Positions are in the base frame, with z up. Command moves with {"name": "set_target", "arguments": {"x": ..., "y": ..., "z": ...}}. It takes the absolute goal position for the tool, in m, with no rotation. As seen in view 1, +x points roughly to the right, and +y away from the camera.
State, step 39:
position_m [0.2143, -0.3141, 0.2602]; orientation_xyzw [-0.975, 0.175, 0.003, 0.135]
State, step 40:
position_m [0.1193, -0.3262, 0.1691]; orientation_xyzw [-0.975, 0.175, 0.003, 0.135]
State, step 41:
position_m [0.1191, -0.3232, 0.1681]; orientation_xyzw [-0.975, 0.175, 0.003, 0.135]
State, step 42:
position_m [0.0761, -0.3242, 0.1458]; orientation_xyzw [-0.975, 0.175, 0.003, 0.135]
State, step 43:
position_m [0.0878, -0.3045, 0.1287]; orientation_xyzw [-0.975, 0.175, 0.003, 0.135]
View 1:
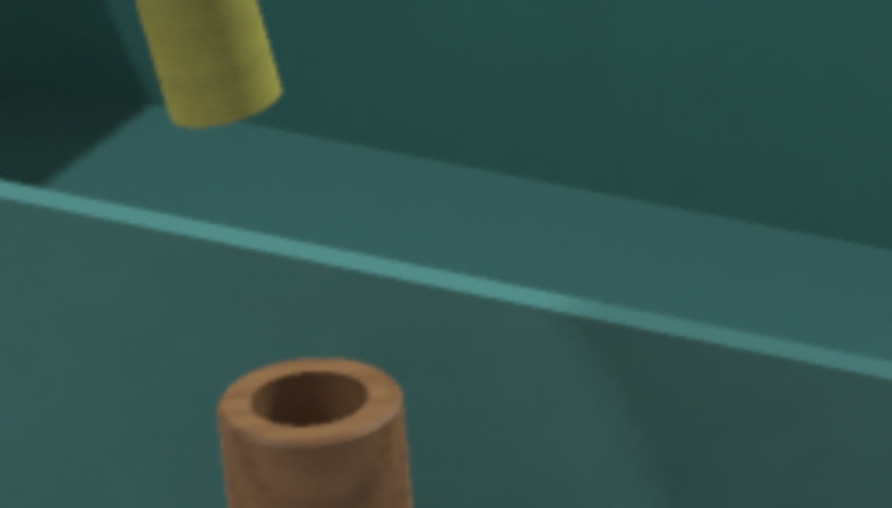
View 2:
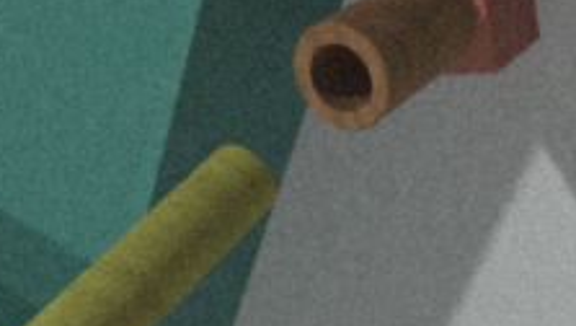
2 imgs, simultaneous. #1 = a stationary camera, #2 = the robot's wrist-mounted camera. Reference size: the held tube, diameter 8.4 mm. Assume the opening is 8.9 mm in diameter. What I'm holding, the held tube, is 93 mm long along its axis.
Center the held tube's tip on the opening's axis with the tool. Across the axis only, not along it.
{"name": "set_target", "arguments": {"x": 0.0917, "y": -0.3048, "z": 0.1287}}

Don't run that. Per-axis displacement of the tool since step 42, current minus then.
[0.0117, 0.0197, -0.0171]
